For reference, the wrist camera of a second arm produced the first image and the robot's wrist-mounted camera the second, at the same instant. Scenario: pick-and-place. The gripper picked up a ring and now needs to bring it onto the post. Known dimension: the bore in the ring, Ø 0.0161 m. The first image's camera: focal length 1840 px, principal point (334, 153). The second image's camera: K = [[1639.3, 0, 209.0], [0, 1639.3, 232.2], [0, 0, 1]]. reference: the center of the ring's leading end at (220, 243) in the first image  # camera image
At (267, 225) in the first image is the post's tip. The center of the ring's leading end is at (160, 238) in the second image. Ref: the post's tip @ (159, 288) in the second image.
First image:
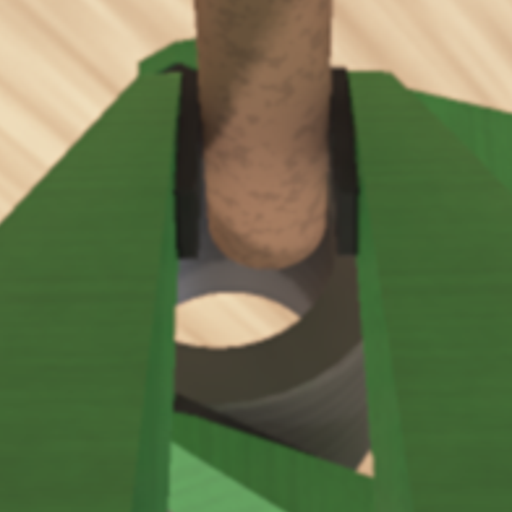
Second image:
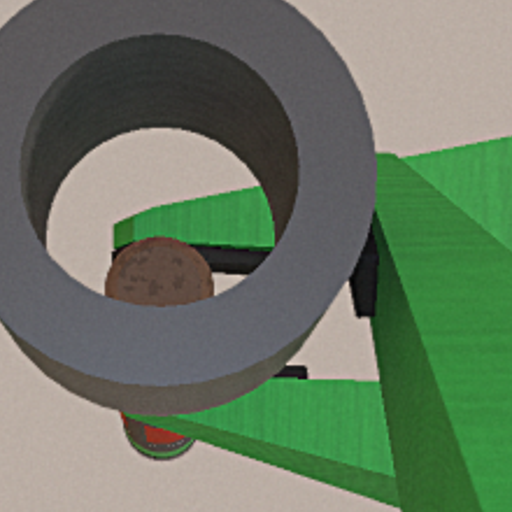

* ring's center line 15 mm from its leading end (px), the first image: (226, 342)
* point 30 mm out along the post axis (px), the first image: (270, 413)
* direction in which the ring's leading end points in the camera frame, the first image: [0.02, -0.55, -0.84]
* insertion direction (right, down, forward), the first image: [0.02, -0.55, -0.84]
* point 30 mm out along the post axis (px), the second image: (157, 201)
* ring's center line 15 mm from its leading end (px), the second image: (160, 193)
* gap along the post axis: 2 mm
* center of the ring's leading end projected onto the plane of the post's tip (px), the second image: (160, 243)
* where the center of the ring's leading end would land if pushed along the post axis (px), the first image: (219, 228)
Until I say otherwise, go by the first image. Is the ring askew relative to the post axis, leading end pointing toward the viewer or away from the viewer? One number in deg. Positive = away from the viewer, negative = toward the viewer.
0
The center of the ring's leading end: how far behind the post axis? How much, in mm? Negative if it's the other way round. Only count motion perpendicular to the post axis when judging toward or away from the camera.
0
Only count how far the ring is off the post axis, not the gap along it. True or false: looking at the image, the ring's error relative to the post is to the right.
False
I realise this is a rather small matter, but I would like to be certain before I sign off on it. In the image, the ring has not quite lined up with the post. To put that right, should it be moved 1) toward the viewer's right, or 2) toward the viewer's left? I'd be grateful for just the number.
1
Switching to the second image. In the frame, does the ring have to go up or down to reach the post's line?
It has to go down in the frame.
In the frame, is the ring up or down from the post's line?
It's up from the line in the frame.
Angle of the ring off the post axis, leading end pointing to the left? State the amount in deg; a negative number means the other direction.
0
